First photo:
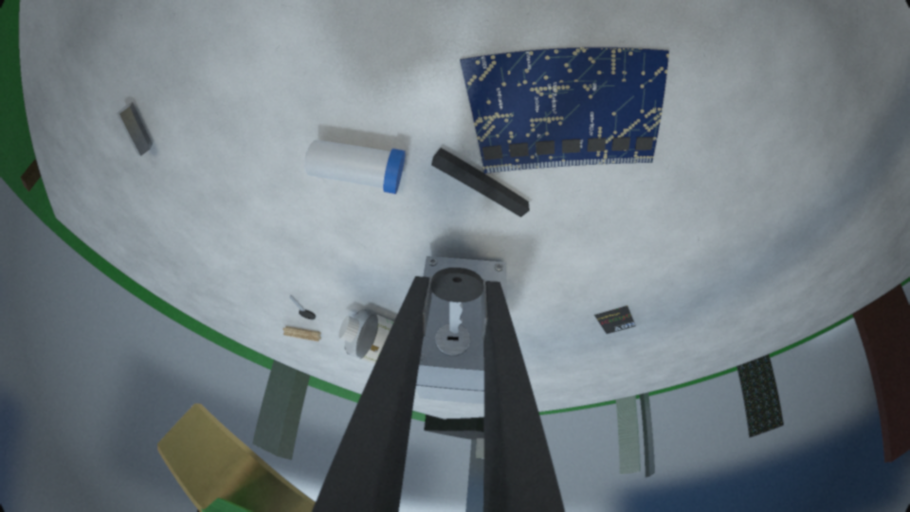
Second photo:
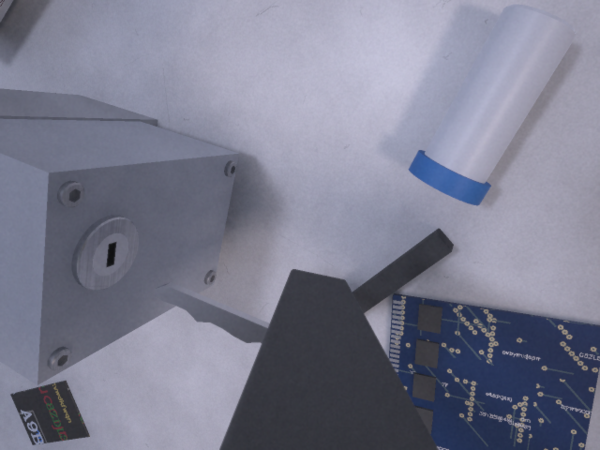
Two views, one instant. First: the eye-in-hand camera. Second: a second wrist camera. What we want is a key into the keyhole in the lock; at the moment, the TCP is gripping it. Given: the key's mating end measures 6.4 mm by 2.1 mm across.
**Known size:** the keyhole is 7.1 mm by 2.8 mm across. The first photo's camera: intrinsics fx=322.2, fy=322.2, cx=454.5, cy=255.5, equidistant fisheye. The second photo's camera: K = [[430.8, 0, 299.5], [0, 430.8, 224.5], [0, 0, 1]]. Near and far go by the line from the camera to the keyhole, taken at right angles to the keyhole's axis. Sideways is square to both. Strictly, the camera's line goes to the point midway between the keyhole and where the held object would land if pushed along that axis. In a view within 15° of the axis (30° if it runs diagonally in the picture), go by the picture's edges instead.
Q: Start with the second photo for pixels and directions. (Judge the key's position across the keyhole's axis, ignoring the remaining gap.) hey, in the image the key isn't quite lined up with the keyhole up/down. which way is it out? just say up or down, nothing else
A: down
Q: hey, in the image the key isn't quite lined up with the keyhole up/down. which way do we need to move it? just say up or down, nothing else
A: up
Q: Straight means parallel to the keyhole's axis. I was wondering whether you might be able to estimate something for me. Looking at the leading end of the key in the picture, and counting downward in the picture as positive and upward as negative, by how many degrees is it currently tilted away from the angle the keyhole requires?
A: +2°
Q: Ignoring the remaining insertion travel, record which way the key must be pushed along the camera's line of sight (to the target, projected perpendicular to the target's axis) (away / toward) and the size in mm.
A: Away, 2 mm
